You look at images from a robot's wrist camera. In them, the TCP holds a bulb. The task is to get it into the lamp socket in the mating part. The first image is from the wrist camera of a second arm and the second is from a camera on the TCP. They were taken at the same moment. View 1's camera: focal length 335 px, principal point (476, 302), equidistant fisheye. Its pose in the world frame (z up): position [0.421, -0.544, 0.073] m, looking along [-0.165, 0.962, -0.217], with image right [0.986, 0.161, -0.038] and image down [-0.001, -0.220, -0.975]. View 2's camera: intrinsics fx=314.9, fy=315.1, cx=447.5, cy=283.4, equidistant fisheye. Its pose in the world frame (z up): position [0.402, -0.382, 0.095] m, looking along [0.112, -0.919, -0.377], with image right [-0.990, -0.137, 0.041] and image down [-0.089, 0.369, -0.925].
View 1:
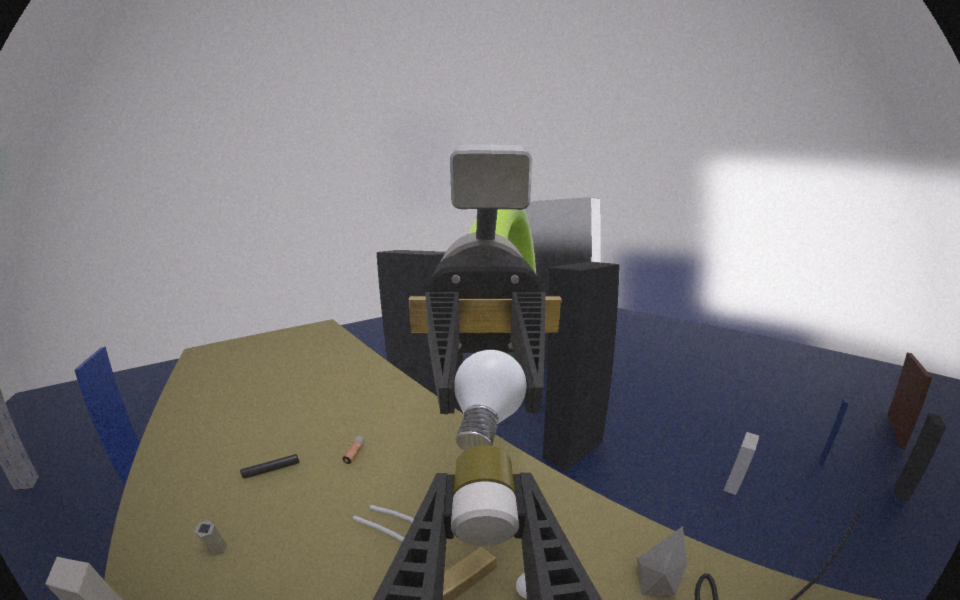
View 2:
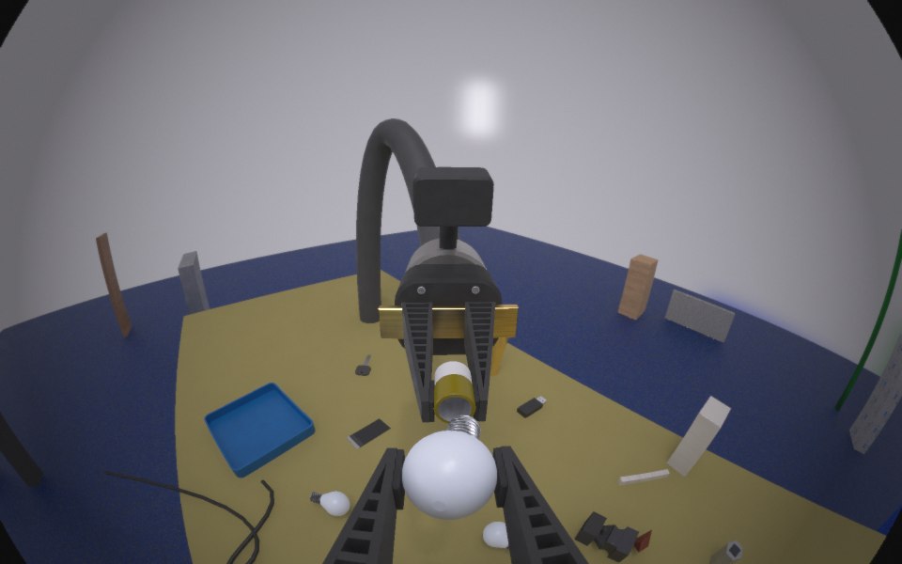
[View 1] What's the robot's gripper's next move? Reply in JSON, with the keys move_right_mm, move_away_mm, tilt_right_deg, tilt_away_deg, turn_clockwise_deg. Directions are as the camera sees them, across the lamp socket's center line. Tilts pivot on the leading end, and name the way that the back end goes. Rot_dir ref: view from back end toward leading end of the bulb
{"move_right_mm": 3.0, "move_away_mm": -0.6, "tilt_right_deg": -13, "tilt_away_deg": 13, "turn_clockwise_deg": 0}
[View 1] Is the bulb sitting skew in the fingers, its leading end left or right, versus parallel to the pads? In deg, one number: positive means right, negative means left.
-13
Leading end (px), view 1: (473, 444)
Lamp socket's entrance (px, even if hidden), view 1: (483, 464)
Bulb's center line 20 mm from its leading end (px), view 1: (486, 400)
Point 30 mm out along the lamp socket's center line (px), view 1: (482, 406)
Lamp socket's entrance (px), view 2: (454, 409)
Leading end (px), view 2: (464, 428)
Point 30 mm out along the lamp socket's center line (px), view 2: (458, 470)
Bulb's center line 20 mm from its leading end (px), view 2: (454, 460)
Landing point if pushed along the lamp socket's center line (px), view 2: (462, 410)
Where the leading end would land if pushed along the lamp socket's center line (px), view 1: (473, 466)
